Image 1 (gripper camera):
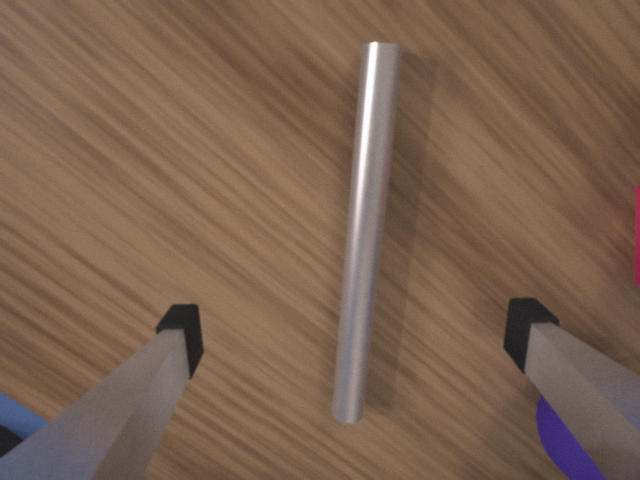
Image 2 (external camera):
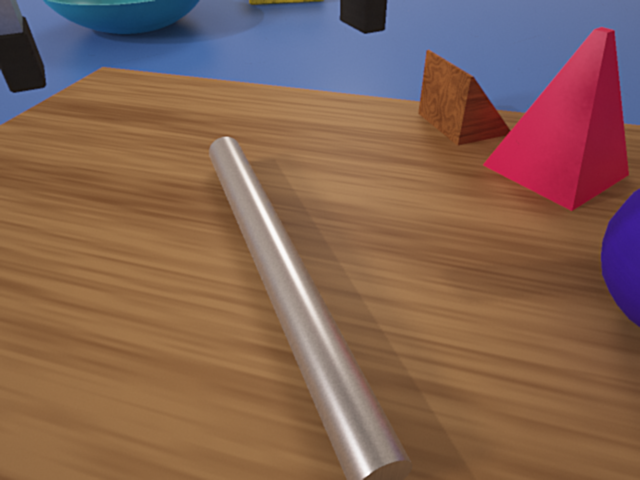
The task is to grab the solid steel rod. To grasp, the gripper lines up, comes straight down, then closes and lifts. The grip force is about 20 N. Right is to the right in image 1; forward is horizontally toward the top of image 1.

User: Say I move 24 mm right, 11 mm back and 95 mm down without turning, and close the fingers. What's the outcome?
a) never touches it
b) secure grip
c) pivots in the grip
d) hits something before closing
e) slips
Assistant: b

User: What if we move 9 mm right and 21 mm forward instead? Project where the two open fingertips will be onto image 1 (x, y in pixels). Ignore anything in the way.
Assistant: (222, 271) and (540, 265)

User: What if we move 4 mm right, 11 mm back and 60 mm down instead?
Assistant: (245, 287) and (458, 283)
